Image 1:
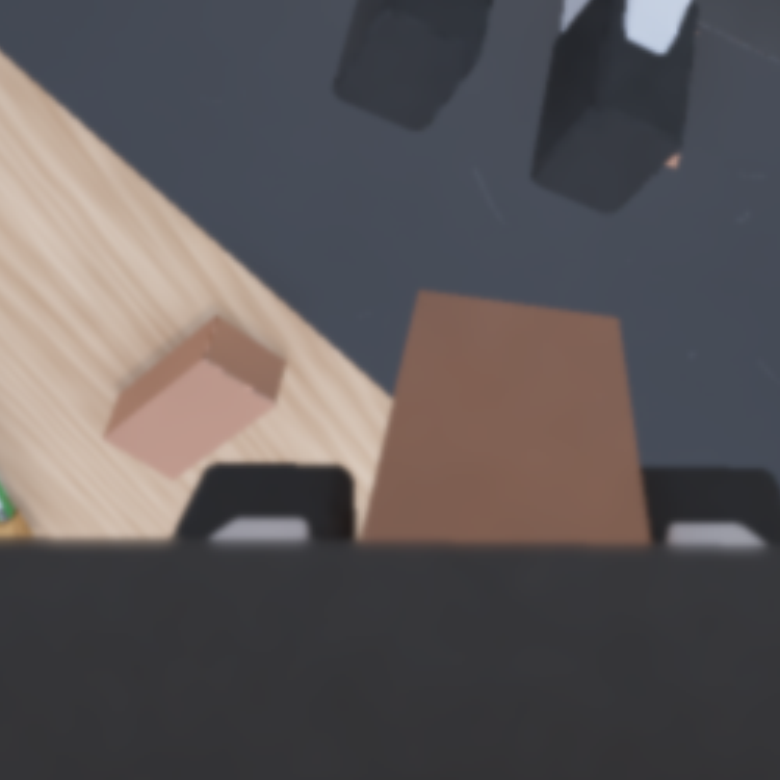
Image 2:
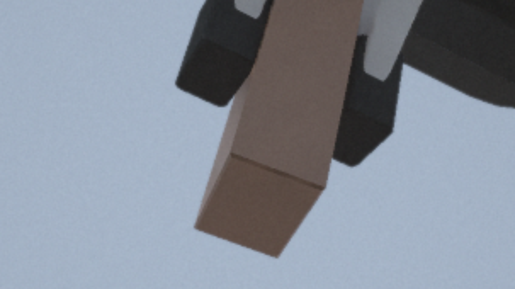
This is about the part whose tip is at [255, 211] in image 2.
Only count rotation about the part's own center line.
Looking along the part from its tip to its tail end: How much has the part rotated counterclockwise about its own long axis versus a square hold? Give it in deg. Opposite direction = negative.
7
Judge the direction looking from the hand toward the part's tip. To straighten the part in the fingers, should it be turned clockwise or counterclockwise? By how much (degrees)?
Counterclockwise, 7°
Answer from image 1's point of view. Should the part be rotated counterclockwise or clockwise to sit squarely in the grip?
Counterclockwise
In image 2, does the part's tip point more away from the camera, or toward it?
Toward
